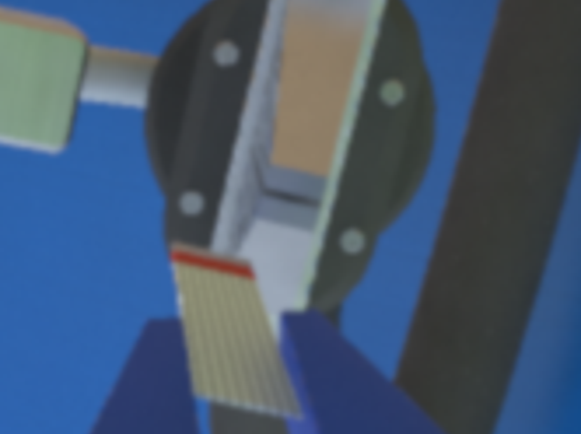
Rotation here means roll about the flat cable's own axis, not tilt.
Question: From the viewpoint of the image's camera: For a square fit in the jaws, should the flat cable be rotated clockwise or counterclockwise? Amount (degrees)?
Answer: Counterclockwise, 16 deg
